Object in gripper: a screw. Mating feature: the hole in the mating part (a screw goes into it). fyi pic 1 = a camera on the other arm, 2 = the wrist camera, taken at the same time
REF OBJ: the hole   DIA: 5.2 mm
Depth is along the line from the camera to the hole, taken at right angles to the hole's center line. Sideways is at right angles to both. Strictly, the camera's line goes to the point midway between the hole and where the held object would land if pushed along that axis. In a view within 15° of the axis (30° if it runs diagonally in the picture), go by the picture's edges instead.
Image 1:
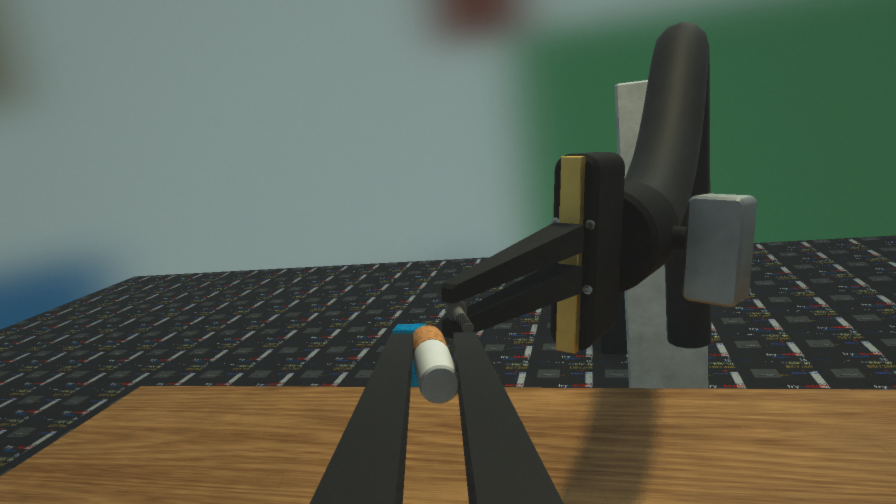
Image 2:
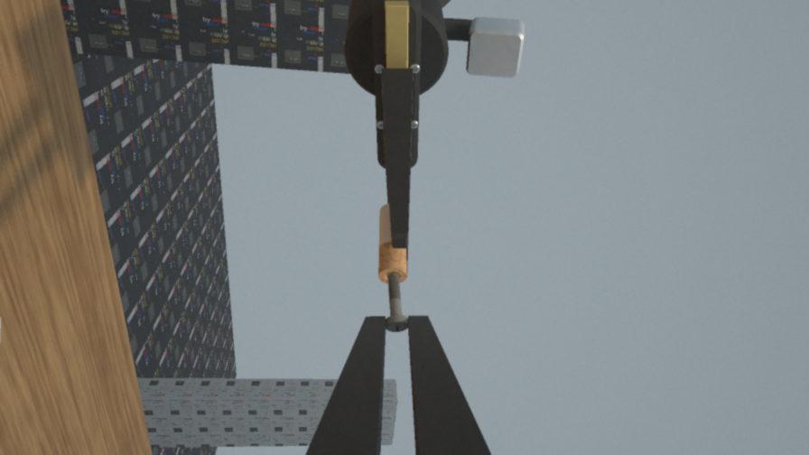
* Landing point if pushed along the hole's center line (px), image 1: (473, 338)
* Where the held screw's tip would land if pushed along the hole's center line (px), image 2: (392, 253)
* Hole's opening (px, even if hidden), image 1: (427, 341)
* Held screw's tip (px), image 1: (468, 328)
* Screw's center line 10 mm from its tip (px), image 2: (395, 302)
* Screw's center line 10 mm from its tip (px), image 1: (461, 317)
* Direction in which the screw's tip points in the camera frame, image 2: [-0.08, -0.82, 0.57]
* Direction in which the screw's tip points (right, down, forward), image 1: [0.22, 0.25, -0.94]
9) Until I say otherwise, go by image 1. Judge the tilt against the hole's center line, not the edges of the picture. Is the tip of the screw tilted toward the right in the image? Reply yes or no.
yes
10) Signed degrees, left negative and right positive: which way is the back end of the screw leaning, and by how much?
-3°
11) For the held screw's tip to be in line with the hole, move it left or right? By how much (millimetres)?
13.8 mm left
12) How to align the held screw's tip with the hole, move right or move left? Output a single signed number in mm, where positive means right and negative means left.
-13.8
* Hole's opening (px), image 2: (392, 276)
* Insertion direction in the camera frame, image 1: [0.14, 0.19, -0.97]
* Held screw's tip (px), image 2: (393, 275)
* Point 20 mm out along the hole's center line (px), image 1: (421, 322)
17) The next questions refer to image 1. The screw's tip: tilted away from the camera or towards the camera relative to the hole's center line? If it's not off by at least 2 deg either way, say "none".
Away
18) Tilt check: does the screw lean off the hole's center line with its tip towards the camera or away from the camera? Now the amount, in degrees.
5 deg away
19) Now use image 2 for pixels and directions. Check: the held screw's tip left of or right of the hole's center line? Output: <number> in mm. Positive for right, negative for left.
0.2
